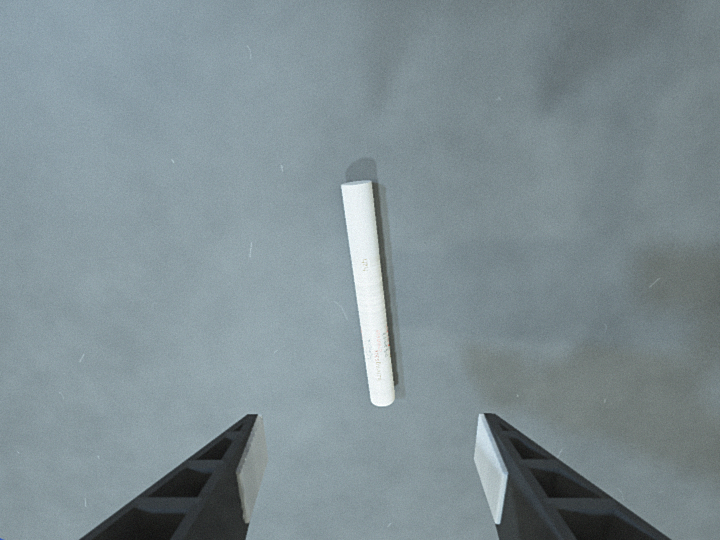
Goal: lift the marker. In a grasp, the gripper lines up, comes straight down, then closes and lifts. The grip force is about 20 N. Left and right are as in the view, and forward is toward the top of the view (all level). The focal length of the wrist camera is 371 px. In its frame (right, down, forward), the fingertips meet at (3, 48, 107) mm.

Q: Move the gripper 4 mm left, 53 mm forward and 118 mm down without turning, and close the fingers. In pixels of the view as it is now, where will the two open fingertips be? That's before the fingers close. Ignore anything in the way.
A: (306, 194) and (419, 192)

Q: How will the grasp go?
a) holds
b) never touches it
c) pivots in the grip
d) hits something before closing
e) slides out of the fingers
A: a
